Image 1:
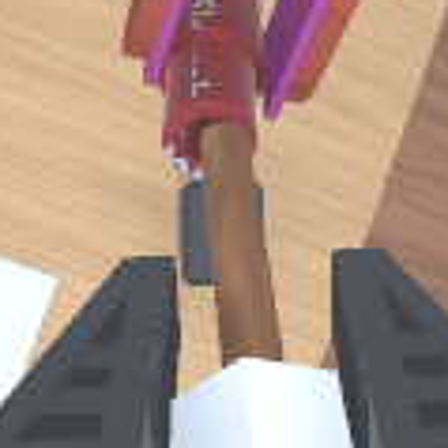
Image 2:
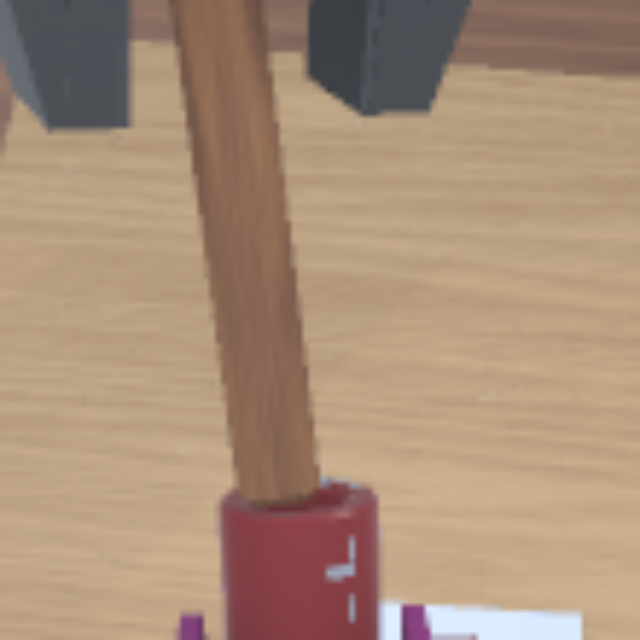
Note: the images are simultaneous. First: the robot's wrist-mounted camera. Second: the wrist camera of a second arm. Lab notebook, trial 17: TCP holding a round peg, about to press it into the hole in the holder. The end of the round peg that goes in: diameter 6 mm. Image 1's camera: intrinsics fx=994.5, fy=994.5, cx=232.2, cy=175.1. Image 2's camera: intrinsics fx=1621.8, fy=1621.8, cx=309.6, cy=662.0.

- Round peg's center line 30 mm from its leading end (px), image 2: (223, 53)
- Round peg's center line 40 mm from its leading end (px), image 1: (259, 411)
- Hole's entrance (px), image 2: (298, 496)
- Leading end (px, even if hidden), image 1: (223, 137)
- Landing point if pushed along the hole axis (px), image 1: (223, 135)
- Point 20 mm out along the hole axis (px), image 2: (286, 211)

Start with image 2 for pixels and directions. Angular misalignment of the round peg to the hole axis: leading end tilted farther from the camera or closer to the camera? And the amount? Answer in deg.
0 degrees
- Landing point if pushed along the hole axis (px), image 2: (280, 502)
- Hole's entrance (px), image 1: (209, 143)

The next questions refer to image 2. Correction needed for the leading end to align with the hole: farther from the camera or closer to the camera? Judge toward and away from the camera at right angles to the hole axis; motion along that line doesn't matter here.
Farther

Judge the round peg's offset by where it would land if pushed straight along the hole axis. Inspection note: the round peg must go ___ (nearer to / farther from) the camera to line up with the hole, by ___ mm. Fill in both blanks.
Farther from, 2 mm
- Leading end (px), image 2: (280, 498)

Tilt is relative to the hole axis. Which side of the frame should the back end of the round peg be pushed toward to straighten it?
Right

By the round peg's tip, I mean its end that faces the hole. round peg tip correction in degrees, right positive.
-5
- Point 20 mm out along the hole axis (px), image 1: (207, 257)

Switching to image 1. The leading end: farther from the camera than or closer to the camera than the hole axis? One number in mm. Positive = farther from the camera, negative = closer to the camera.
-1

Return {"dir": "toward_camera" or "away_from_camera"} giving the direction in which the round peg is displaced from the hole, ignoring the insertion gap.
{"dir": "toward_camera"}

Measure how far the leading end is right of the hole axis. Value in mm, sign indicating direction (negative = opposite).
2

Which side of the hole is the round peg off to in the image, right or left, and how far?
Right, 2 mm
